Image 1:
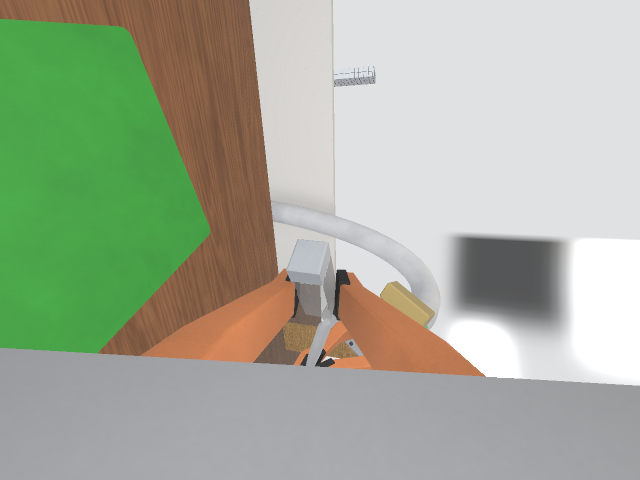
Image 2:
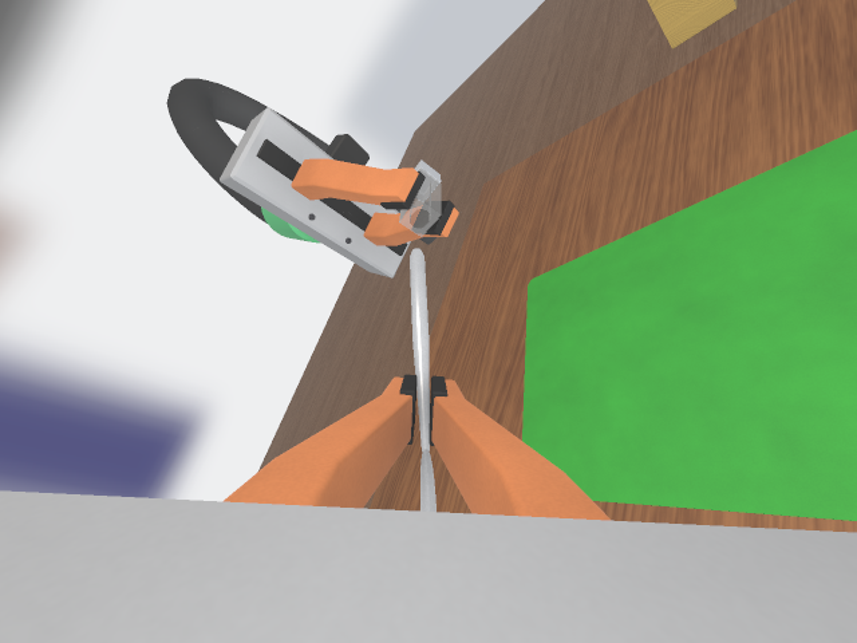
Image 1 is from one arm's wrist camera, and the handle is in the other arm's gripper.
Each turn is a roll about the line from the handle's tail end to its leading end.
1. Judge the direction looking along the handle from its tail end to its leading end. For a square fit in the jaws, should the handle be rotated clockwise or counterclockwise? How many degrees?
0°

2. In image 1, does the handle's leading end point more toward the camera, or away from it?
toward
